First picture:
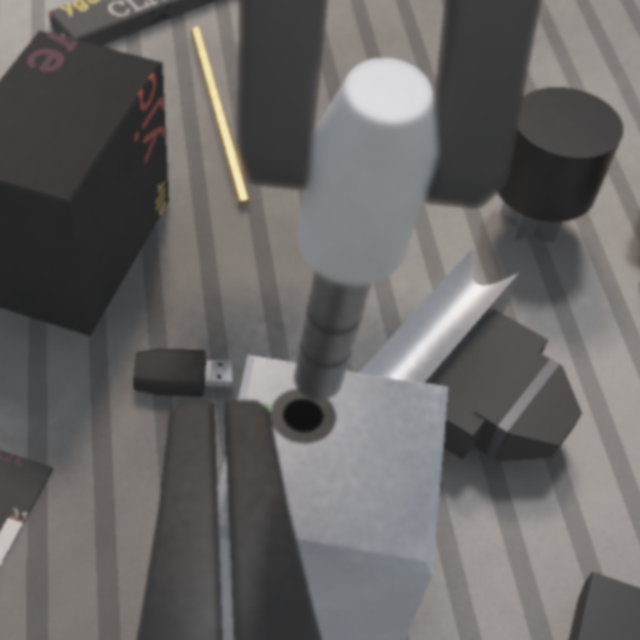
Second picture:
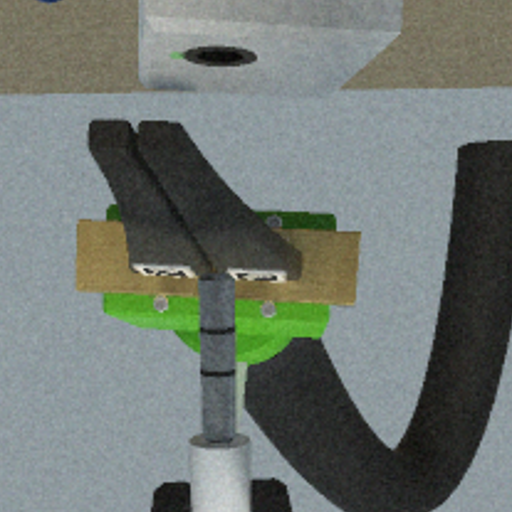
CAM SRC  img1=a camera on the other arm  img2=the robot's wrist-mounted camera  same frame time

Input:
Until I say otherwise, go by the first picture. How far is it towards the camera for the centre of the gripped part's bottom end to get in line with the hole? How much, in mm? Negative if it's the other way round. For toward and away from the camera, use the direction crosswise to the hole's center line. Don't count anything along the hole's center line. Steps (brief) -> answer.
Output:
The first picture: tip at (317, 382), hole at (303, 415)
The second picture: tip at (216, 273), hole at (219, 56)
Let g be the gap along the axis, d the offset away from the first picture's camera, and s the offset to the right in the first picture
s ≈ 1.4 mm
In the first picture it looks 4.5 mm out along the axis: 0.56 g + 0.83 d - 0.01 s = 4.5
In the second picture it looks 32.8 mm out along the axis: 0.97 g - 0.24 d + 0.02 s = 32.8
Solving: g = 30.1 mm, d = -14.9 mm
So: -14.9

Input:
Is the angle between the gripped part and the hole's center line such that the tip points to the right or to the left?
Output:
left

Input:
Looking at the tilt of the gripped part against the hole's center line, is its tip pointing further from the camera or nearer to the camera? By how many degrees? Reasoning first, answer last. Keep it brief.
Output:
If it were straight, the gripped part would be seen about 36° from end-on
It's seen about 30° from end-on
Its tail end leans 36 - 30 = 6° nearer to the camera, so its tip points further from the camera
So: 6° further
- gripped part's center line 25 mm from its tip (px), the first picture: (345, 268)
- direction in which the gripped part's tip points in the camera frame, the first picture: [-0.04, 0.47, 0.88]
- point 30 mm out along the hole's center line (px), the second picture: (216, 271)
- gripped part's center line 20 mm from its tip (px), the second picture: (218, 387)
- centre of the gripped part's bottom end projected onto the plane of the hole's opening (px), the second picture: (219, 82)
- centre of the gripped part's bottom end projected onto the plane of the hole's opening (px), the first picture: (300, 495)
